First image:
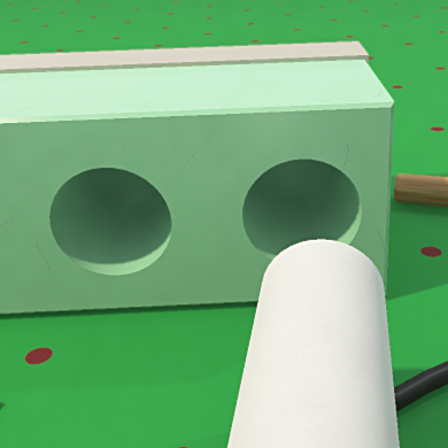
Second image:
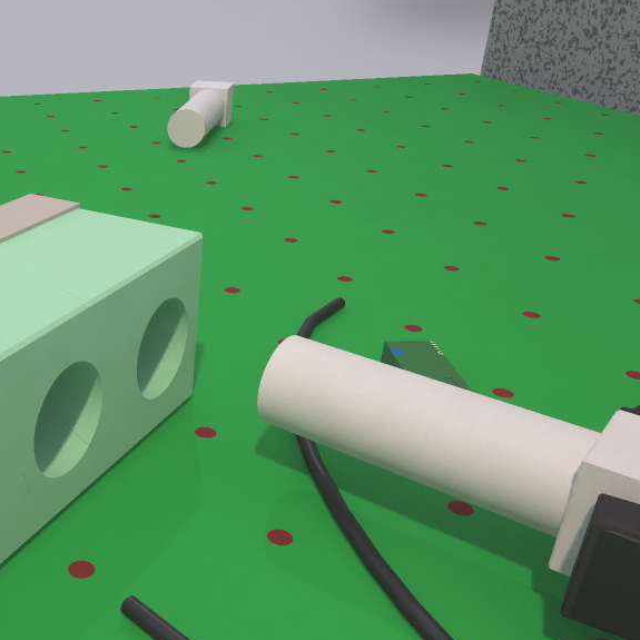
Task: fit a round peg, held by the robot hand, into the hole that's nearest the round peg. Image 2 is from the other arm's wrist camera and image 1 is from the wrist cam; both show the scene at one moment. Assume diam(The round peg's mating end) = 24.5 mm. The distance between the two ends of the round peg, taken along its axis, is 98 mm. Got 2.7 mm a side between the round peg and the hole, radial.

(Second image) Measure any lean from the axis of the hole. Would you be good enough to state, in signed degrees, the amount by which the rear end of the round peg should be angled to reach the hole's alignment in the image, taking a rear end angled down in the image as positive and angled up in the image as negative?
-4°

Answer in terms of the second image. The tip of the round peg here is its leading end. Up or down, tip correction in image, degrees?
Down 4°

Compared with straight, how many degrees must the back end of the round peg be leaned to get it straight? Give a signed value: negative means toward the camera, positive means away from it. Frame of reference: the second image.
+7°

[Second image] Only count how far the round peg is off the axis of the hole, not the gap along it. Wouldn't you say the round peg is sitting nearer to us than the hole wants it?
No

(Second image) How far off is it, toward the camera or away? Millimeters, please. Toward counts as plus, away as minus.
-1.2 mm

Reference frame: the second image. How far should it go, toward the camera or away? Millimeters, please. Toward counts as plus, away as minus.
+1.2 mm

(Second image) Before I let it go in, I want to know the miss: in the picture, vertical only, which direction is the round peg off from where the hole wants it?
Up

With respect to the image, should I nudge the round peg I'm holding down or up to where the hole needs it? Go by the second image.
down

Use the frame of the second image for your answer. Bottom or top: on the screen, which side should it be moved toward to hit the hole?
bottom
